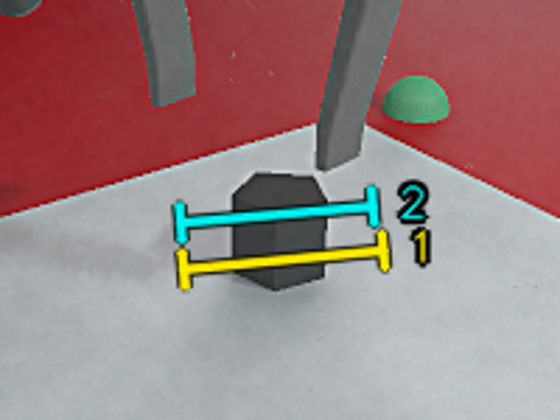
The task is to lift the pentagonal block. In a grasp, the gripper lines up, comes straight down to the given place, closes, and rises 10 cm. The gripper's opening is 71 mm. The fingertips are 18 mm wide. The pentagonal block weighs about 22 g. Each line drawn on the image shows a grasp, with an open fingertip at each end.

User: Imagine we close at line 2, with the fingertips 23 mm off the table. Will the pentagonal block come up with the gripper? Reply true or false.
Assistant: true
